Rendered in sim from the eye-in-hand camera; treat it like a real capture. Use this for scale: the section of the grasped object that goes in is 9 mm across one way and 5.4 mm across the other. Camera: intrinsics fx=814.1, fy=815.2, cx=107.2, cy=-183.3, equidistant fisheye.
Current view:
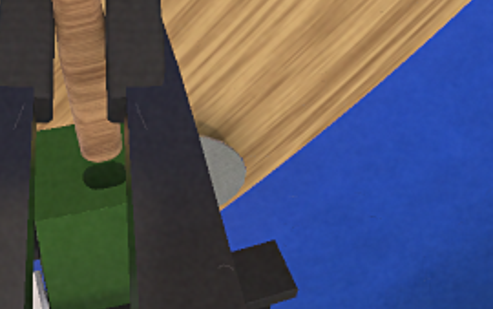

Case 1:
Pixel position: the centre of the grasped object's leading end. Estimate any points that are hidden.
[102, 154]

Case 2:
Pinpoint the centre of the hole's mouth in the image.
[105, 175]

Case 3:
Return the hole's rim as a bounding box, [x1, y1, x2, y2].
[82, 161, 127, 189]

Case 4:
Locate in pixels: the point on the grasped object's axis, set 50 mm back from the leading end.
[84, 46]

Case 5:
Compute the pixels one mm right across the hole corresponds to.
4.4

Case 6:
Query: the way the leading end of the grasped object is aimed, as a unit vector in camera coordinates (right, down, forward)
[0.06, 0.70, 0.71]

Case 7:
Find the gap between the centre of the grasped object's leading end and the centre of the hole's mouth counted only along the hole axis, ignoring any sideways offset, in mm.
10.1 mm

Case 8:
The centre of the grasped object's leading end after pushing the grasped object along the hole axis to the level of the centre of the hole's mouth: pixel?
[103, 176]

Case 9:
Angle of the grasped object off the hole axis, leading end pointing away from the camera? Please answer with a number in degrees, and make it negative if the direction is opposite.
9

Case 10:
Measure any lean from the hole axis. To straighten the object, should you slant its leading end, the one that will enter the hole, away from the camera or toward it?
toward

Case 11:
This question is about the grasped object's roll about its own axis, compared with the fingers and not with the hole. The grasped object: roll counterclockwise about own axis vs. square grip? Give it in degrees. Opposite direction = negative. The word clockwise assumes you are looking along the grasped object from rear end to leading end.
12

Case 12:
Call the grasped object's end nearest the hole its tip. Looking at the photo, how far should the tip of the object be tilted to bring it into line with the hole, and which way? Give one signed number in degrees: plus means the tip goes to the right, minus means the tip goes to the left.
-3°

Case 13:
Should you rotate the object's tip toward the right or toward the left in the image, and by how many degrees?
Toward the left, 3°
